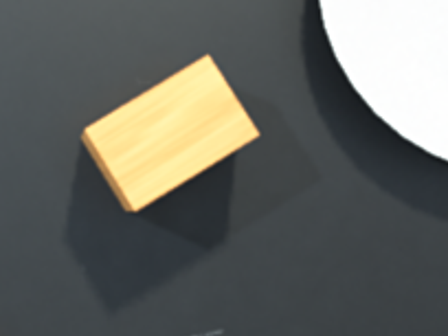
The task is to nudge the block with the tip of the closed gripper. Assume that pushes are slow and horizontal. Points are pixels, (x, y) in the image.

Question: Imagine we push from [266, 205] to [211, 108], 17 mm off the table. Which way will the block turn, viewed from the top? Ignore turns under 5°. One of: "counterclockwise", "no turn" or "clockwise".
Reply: counterclockwise
